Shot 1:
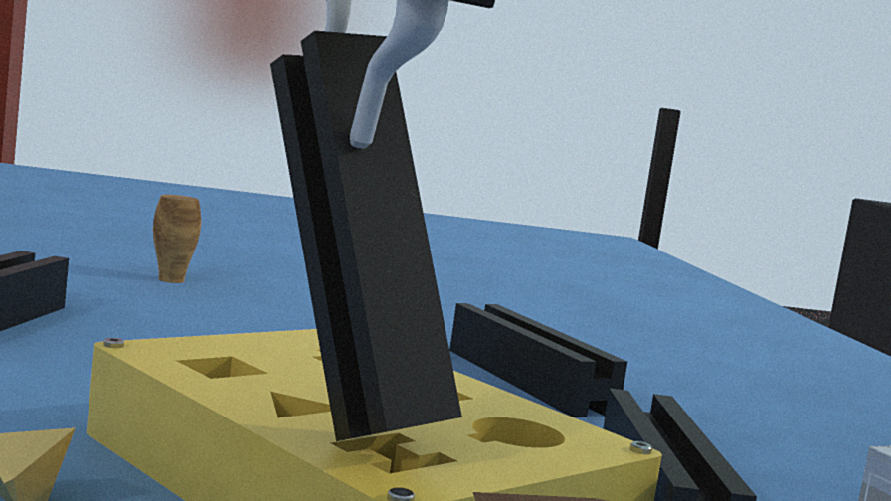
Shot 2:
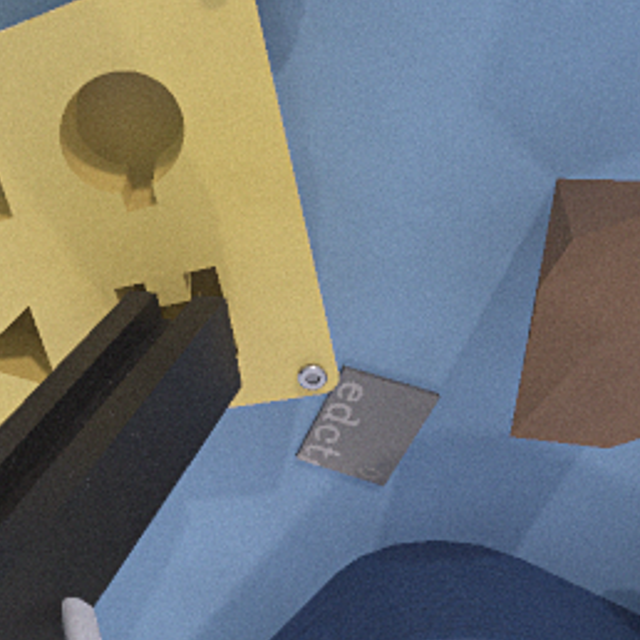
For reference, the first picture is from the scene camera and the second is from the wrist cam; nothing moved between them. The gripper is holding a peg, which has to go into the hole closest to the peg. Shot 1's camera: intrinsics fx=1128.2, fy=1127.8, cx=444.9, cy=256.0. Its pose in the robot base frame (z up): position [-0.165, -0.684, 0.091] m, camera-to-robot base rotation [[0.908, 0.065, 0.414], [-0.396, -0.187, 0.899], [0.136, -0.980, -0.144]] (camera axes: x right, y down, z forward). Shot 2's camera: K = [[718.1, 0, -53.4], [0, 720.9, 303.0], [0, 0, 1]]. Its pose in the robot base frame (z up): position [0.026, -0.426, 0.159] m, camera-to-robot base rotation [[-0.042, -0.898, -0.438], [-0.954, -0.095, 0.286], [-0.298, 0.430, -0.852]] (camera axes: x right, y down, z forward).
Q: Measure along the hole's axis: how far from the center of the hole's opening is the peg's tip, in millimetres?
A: 7 mm

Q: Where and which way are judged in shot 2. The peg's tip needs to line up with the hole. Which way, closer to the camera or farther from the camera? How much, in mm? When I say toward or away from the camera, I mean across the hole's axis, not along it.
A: Closer, 1 mm

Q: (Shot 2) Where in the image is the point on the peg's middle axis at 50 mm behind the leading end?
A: (69, 479)

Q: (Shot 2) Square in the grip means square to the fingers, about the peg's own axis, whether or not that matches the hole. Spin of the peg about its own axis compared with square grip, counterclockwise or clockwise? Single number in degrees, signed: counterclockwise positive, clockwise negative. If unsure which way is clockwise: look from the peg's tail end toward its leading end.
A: 23

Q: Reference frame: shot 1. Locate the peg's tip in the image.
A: (398, 429)

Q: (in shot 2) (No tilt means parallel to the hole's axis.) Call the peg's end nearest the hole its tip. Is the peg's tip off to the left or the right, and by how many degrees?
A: The right, 23°

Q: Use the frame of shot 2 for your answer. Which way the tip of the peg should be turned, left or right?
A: It should be turned to the left.

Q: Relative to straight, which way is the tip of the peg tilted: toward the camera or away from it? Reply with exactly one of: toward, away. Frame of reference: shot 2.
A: toward

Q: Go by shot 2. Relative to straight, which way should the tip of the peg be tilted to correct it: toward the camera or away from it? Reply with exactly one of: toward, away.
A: away

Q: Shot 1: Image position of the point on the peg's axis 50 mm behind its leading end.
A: (363, 237)

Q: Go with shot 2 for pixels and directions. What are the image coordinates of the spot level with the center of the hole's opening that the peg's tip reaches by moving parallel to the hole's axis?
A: (185, 324)

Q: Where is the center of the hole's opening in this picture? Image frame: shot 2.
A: (176, 321)

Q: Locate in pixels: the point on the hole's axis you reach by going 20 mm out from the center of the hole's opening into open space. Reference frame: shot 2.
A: (173, 363)

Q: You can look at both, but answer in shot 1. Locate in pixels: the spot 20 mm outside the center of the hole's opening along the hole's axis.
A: (404, 376)

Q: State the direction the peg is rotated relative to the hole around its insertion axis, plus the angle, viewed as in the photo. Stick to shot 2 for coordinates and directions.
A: clockwise, 5°

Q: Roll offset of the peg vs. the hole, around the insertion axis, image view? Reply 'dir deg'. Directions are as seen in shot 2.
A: cw 5

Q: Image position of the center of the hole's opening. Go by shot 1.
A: (394, 452)

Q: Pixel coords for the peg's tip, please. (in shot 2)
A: (184, 337)

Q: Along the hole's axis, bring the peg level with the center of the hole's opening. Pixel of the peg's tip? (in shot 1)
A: (395, 455)

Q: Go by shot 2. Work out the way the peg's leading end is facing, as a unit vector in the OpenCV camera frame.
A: [0.63, -0.51, 0.59]

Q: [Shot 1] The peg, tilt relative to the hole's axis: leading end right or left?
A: Right

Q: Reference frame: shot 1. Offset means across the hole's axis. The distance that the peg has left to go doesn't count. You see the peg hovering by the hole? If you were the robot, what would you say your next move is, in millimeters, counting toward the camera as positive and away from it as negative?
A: -2 mm

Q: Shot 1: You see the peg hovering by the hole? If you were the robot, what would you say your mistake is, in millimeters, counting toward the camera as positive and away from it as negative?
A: +2 mm
